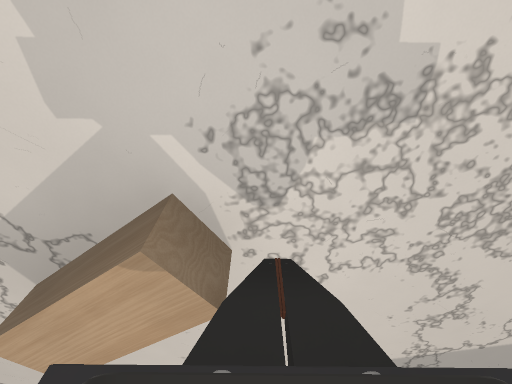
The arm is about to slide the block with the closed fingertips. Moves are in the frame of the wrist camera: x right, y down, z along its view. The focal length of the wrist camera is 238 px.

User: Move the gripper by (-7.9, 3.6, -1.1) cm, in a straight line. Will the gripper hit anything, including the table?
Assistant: Yes
